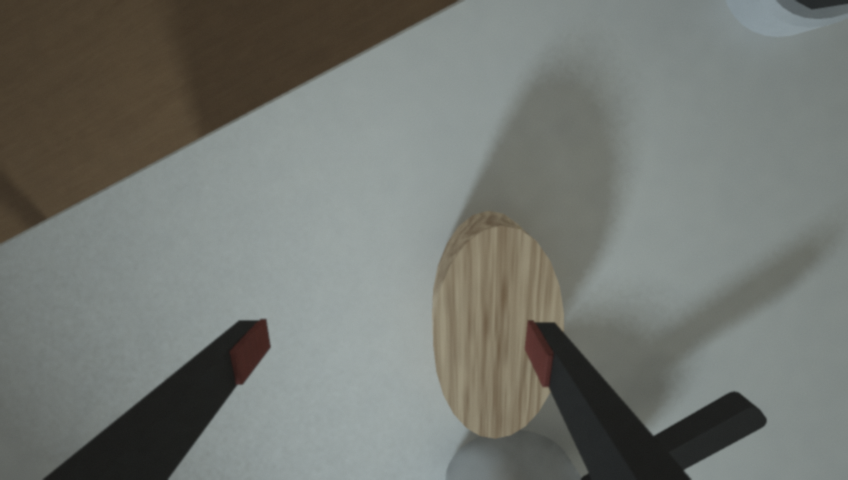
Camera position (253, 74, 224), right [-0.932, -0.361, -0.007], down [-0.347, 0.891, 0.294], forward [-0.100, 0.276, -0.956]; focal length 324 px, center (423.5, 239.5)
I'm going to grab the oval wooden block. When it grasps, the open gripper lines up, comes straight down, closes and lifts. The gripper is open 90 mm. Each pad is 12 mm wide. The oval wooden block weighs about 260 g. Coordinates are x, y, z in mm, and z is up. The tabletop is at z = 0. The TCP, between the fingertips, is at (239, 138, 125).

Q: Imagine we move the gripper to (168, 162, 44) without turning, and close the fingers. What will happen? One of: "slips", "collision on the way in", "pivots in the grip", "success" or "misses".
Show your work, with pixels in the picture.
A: Open fingertips: (429, 326) and (571, 327)
Their height above the table: 44 mm
Way in: clear.
Between the pads: nothing. They close 3 mm short of it.
Answer: misses
